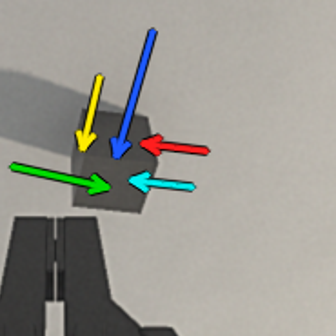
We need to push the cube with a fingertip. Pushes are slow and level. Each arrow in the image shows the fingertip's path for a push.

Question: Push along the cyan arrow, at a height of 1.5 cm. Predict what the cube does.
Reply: It slides, and turns clockwise by about 15° (seen from above).
